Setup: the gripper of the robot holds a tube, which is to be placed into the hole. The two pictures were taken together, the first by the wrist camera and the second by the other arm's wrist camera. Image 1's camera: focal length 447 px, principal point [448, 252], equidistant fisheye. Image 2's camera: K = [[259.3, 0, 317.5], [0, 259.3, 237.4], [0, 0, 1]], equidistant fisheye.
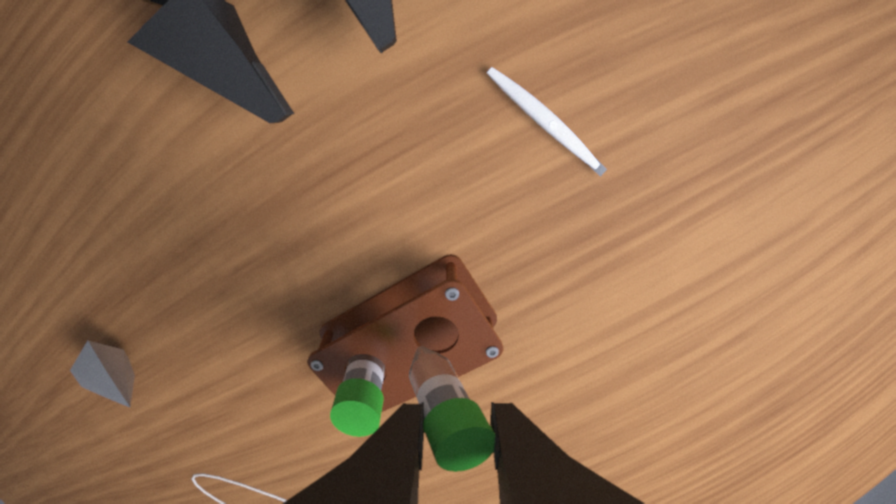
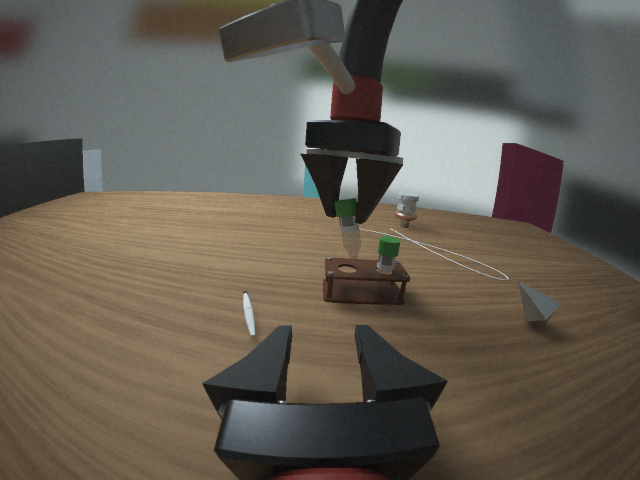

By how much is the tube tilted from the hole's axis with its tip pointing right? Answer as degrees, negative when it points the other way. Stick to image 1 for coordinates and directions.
-16

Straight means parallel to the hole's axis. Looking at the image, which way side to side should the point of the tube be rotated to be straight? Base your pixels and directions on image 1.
Right

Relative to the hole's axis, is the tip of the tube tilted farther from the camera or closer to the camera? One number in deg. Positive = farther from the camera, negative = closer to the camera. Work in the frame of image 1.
1

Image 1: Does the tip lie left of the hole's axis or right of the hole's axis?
Left
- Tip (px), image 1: [420, 350]
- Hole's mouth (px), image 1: [436, 335]
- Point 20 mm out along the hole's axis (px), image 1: [435, 362]
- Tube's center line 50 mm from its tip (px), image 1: [457, 430]
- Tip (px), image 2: [354, 259]
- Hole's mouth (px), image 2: [347, 268]
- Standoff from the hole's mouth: 10.7 mm
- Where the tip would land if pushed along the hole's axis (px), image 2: [353, 269]
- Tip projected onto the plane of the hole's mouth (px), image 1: [421, 336]

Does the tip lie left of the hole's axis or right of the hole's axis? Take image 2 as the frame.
Right

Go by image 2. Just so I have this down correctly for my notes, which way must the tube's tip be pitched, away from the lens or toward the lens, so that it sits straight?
Away
